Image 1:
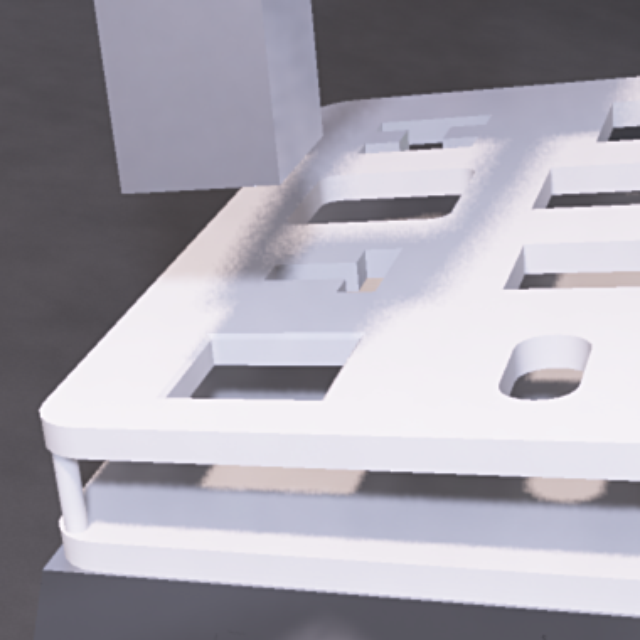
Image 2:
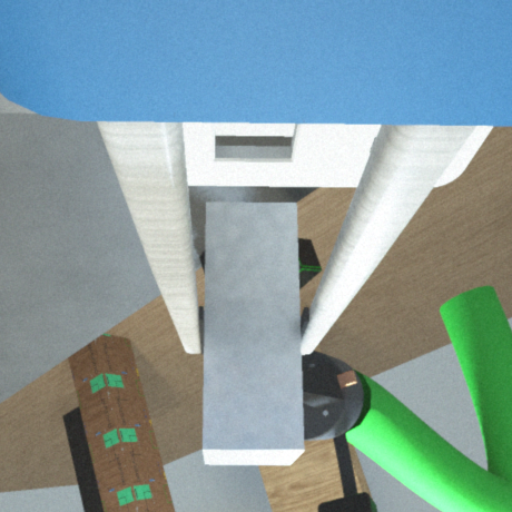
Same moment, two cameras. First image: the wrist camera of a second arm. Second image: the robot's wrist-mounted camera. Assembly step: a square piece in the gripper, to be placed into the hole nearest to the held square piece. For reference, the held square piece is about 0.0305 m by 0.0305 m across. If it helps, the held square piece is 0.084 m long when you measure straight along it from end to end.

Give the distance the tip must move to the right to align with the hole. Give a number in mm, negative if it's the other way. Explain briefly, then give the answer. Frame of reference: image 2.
Tip at [248, 229], hole at [255, 130]
Gap along the axis ≈ 42.5 mm
Pushed straight in, it lands at [248, 130]
Its miss has a component of 8.0 px to the left
Scale that way ≈ 2.61 px/mm
Offset = 8.0 / 2.61 = 3.1 mm
Final answer: 3.1
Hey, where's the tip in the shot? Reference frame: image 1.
[223, 164]
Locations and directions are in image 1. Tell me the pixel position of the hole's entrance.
[261, 364]
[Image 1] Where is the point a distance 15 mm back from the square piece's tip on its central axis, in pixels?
[214, 88]
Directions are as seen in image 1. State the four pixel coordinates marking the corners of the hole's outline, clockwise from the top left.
[210, 335], [359, 334], [320, 398], [162, 396]
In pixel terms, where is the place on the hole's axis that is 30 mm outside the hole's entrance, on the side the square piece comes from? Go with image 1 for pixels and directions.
[246, 225]
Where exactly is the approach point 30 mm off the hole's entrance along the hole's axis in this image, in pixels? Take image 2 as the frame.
[256, 199]
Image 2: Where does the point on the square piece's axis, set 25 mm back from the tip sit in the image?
[249, 292]
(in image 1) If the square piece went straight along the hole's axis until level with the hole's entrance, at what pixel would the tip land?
[247, 365]
